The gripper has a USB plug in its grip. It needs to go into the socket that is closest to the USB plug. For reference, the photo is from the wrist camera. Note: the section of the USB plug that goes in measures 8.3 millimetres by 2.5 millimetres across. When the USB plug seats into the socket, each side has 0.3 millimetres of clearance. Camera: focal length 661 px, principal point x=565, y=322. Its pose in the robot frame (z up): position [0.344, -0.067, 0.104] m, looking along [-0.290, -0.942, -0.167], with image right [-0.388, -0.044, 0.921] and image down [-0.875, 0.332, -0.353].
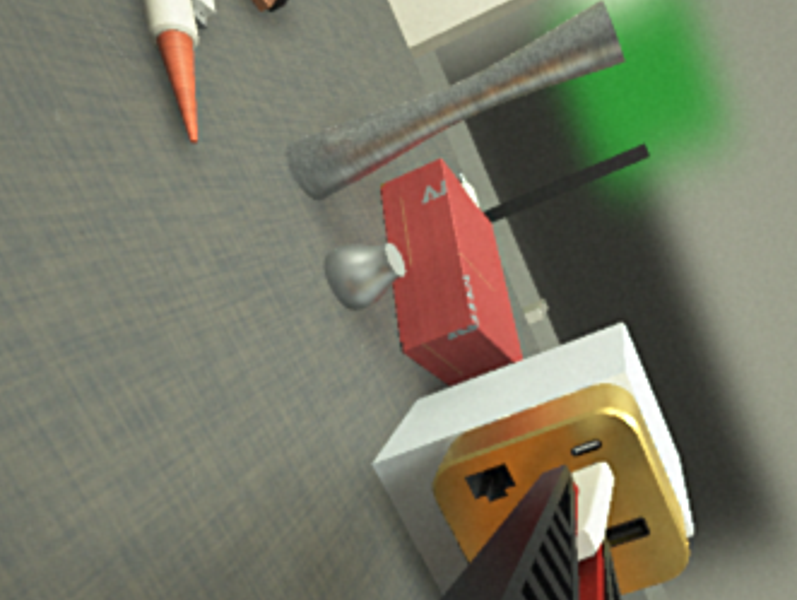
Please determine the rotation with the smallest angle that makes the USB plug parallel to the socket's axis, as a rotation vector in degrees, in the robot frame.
[-1, 0, 11]
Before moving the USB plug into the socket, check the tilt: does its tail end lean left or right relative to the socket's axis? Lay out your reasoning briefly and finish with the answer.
Tip at x=586, y=471
10 mm back along its center line: x=582, y=485
If it were straight, that would be at x=585, y=492
The difference has a component of 3.2 px left
At about 4.23 px/mm, that's 3.2 / 4.23 = 0.8 mm
Its tail end leans asin(0.8 / 10) = 5° that way, so its tip points right
=> Left
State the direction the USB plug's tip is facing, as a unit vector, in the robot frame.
[-0.25, -0.97, -0.01]
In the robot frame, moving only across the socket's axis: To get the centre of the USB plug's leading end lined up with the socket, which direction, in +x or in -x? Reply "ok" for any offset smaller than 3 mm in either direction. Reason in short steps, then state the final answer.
Move right ≈ -0.5 mm, along [-0.44, 0.02, 0.90]
Move away from the camera ≈ -1.0 mm, along [-0.90, 0.05, -0.44]
x: -0.5 × -0.44 + -1.0 × -0.9 = 1.1 mm
=> ok
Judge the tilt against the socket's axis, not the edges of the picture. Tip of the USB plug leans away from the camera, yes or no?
Yes
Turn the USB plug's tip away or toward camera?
toward
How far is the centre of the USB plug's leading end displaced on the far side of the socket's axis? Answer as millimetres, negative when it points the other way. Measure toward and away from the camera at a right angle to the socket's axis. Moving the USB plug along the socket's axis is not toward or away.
1.0
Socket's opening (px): x=586, y=448
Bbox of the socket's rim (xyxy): [570, 439, 602, 456]
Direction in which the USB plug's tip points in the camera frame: [0.13, -0.10, 0.99]
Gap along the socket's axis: 10.6 mm
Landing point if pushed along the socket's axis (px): x=587, y=451
